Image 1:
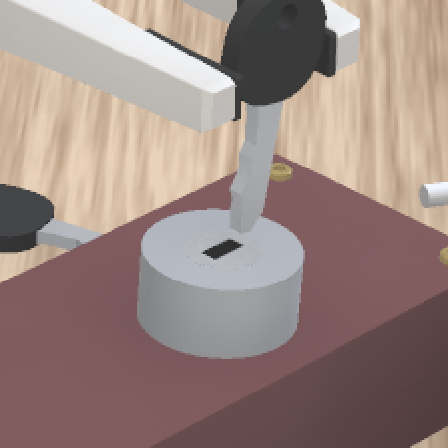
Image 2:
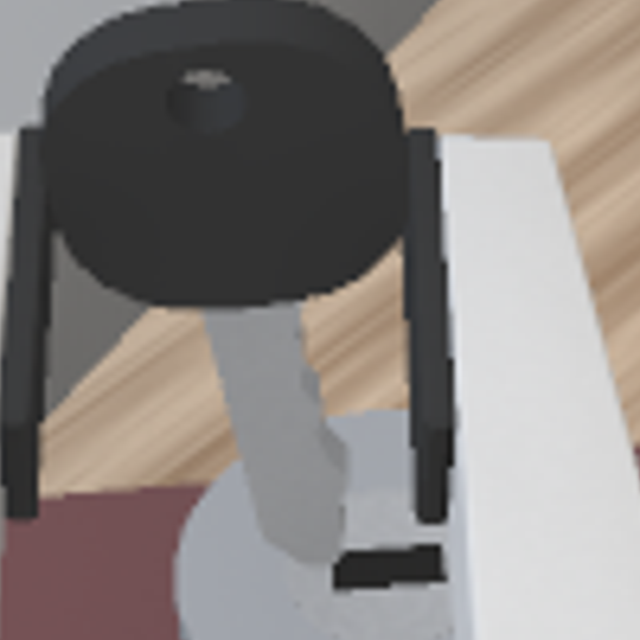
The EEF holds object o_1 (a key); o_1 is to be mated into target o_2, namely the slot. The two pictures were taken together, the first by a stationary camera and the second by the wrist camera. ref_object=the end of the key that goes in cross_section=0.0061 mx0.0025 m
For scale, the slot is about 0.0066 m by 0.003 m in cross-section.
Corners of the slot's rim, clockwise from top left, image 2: (329, 552), (441, 543), (447, 582), (334, 592)
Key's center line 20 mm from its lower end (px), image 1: (261, 112)
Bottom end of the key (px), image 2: (323, 548)
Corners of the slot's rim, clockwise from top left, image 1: (200, 252), (229, 238), (244, 245), (215, 259)
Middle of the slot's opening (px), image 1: (222, 249)
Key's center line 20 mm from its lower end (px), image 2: (264, 311)
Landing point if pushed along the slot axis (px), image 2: (324, 572)
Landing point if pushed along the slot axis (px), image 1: (238, 241)

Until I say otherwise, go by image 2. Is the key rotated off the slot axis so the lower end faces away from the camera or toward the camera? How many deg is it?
0.1° away

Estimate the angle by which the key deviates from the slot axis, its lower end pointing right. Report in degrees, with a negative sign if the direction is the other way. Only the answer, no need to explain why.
7.2
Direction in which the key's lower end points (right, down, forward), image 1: [-0.09, 0.89, 0.46]
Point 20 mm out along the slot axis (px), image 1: (231, 136)

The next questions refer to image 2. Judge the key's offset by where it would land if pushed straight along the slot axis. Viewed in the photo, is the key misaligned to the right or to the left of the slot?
Left

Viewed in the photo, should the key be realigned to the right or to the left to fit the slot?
Right
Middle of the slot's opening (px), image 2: (388, 567)
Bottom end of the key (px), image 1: (239, 229)
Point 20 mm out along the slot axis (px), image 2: (381, 329)
